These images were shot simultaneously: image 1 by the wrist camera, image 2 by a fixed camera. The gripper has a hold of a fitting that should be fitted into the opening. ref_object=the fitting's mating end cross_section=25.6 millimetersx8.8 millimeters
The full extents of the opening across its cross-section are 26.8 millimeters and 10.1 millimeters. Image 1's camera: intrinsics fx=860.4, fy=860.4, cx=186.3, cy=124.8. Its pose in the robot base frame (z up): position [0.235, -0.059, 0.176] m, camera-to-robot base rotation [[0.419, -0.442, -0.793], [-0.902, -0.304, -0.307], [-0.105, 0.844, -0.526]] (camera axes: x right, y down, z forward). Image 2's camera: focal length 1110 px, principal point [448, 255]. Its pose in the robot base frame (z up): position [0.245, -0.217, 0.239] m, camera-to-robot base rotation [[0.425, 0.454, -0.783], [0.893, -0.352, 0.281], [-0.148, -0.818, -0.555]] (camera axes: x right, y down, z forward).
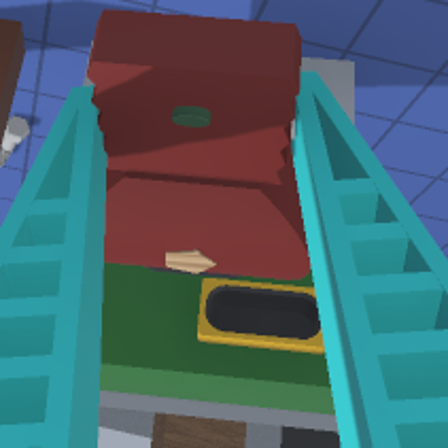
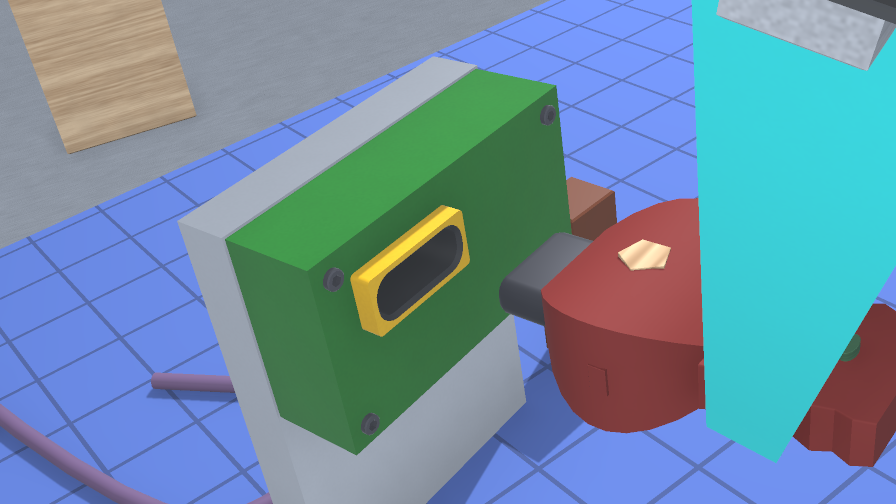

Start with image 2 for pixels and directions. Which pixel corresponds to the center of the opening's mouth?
[421, 272]
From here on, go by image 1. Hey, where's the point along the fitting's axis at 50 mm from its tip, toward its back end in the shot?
[195, 150]
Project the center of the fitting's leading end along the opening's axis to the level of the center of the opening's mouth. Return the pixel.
[195, 284]
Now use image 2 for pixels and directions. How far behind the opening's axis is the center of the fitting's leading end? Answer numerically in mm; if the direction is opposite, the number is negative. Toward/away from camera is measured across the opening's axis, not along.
16
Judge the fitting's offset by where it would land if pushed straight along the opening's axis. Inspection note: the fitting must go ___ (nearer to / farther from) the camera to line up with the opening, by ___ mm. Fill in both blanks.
Nearer to, 16 mm
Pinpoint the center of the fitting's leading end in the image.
[532, 270]
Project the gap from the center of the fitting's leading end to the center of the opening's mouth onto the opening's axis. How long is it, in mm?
17 mm
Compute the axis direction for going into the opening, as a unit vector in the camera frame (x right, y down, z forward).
[-0.77, -0.26, 0.59]
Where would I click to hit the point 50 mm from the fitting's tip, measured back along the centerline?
[739, 338]
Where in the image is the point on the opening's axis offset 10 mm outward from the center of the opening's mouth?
[456, 284]
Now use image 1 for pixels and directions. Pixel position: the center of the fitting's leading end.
[195, 258]
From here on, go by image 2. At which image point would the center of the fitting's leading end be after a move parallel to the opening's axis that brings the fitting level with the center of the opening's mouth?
[473, 251]
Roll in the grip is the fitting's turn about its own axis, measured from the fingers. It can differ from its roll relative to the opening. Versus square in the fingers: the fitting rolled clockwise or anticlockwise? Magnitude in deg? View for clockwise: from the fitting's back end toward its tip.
clockwise, 9°
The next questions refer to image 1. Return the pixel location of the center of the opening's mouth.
[263, 311]
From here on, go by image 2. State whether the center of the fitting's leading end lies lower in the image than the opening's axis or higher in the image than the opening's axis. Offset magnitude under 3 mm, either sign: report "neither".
higher
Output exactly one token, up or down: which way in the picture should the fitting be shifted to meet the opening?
down
